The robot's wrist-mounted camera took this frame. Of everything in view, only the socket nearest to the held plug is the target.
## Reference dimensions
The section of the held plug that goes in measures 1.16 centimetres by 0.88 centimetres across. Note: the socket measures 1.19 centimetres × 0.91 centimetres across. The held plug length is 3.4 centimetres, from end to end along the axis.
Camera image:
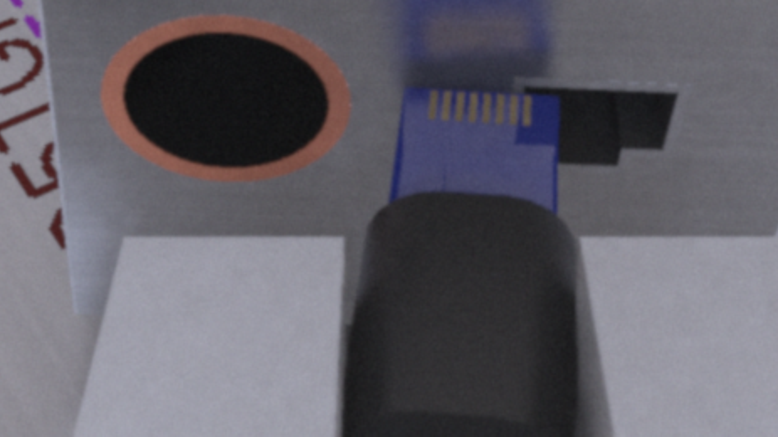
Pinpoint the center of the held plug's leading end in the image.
(479, 124)
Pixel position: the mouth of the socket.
(595, 118)
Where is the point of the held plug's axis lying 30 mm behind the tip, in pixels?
(457, 427)
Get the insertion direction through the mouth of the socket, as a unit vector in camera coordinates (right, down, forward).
[0.00, -0.69, 0.72]
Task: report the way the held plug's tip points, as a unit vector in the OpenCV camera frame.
[0.09, -0.54, 0.84]
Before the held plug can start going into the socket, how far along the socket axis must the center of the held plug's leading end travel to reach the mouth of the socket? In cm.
0.23 cm
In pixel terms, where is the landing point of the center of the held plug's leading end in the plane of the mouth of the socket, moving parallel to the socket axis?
(478, 101)
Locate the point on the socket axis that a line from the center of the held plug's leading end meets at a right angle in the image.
(597, 141)
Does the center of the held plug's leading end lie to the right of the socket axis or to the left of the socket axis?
Left
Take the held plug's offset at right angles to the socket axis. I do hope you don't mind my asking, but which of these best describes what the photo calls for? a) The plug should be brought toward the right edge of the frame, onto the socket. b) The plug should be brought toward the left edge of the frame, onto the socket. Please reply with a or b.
a
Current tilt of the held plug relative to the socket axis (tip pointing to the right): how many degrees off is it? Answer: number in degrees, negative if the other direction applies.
3.8
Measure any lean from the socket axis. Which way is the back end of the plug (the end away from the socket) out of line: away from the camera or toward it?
Toward it
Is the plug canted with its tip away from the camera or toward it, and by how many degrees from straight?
Tip away from the camera, 11.7°
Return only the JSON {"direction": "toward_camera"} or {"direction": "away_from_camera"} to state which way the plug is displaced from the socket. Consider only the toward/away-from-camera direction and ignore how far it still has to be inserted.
{"direction": "toward_camera"}
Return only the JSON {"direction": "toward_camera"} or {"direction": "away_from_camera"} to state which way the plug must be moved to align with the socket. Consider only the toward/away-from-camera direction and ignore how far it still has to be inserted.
{"direction": "away_from_camera"}
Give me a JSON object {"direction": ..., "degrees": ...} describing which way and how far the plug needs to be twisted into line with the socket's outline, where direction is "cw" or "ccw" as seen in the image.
{"direction": "cw", "degrees": 3.7}
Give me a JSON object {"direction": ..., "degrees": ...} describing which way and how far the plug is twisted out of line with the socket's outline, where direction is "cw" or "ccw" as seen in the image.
{"direction": "ccw", "degrees": 3.7}
